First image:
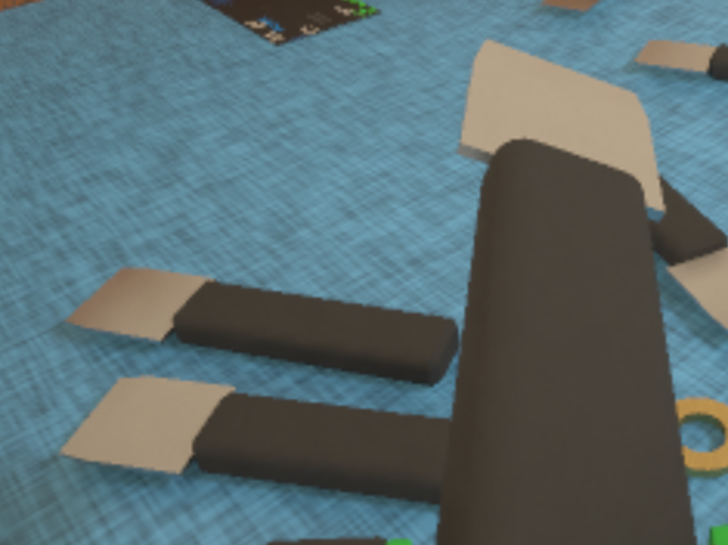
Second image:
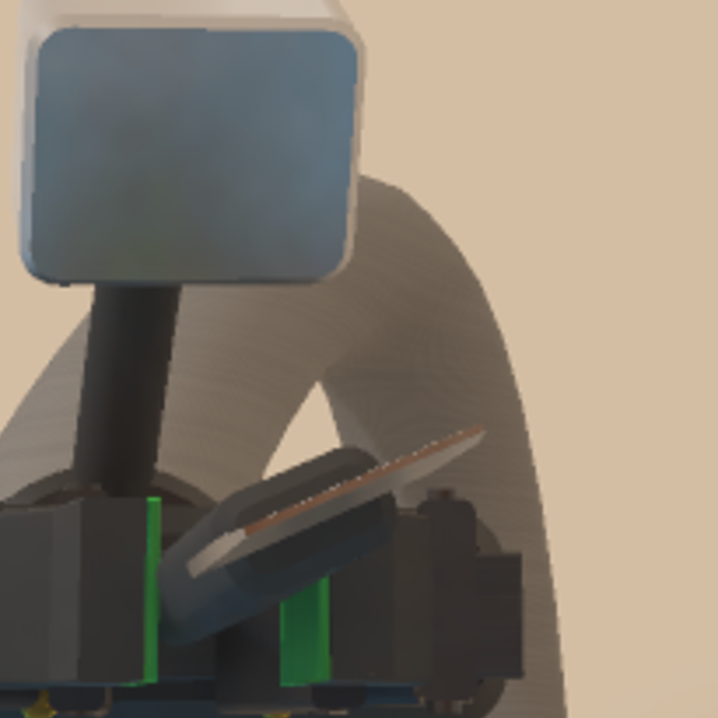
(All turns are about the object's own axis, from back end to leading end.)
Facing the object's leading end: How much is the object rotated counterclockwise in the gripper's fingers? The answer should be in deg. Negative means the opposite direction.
24
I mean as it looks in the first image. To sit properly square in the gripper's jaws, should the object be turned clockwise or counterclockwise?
Counterclockwise
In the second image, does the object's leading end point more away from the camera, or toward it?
Toward
